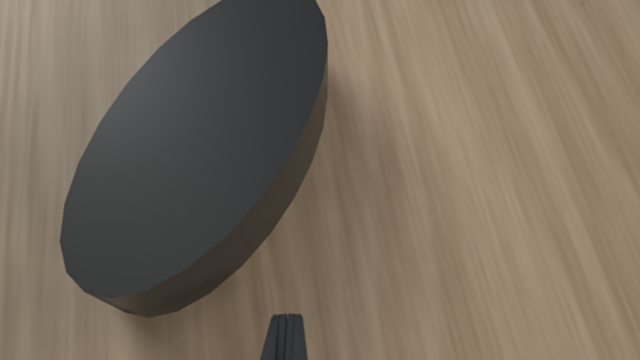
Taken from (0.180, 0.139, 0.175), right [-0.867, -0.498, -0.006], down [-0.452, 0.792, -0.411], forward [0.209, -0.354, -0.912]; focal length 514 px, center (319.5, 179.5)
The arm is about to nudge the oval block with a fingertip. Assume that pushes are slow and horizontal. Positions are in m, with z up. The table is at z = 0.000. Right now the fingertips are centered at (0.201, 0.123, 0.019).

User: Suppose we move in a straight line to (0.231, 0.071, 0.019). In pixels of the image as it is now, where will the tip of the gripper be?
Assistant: (290, 141)

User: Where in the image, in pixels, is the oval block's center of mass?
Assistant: (215, 142)

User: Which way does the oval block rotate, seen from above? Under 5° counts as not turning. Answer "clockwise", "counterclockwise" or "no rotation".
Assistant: counterclockwise

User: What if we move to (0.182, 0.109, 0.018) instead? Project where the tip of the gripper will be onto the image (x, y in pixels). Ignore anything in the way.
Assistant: (364, 313)

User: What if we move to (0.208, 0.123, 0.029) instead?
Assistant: (264, 302)

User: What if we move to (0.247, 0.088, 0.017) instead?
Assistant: (226, 163)
